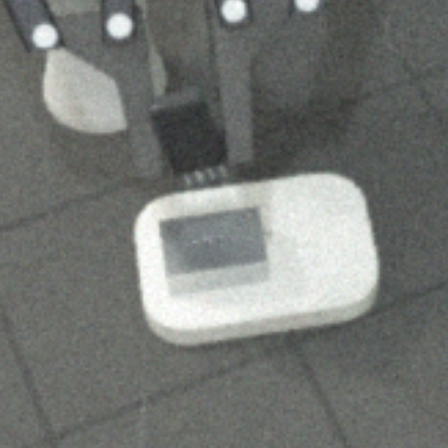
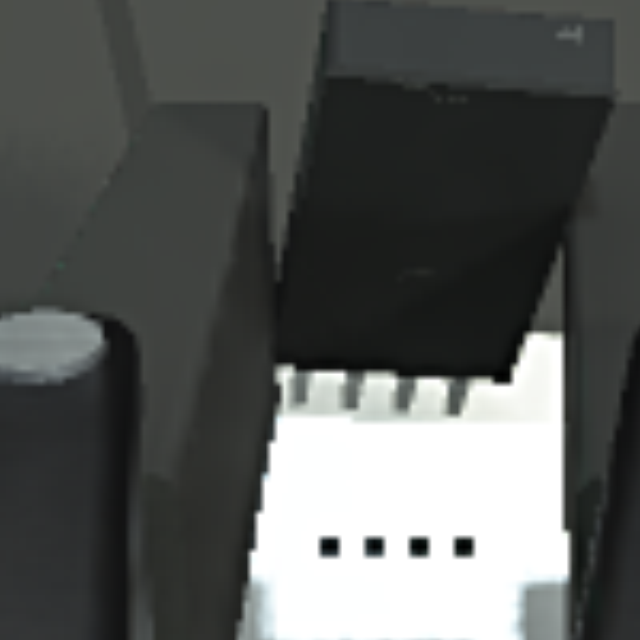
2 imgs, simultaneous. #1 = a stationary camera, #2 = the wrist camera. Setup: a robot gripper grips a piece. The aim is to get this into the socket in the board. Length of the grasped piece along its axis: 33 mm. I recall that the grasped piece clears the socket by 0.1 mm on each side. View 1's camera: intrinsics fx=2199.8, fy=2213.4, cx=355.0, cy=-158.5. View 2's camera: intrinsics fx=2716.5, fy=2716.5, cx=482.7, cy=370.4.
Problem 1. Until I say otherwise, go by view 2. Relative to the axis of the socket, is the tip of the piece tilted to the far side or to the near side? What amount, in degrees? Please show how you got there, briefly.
Tip at (375, 403)
30 mm back along its center line: (462, 80)
If it were straight, that would be at (333, 154)
The difference has a component of 58.5 px to the far side
At about 23.55 px/mm, that's 58.5 / 23.55 = 2.5 mm
Its tail end leans asin(2.5 / 30) = 5° that way, so its tip points to the near side
Answer: 5 degrees to the near side
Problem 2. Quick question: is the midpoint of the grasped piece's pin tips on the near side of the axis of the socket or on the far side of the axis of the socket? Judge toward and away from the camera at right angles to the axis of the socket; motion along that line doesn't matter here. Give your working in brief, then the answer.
View 2: tip at (375, 403), socket at (396, 545)
View 1: tip at (207, 179), socket at (212, 240)
Let g be the gap along the axis, d the offset away from view 2's camera, and s the offset to the right in view 2
s ≈ 0.1 mm
In view 2 it looks 7.0 mm out along the axis: 0.27 g + 0.96 d = 7.0
In view 1 it looks 12.8 mm out along the axis: 0.59 g - 0.79 d - 0.18 s = 12.8
Solving: g = 22.9 mm, d = 0.9 mm
Answer: Far side
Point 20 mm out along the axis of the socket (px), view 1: (207, 184)
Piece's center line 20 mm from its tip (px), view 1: (187, 131)
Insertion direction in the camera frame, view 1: [0.01, 0.72, 0.70]
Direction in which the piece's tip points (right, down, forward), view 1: [0.15, 0.60, 0.78]
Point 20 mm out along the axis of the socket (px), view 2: (378, 437)
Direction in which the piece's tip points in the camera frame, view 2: [-0.15, 0.43, 0.89]
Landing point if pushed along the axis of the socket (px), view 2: (396, 532)
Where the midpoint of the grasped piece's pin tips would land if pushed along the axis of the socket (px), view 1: (213, 243)
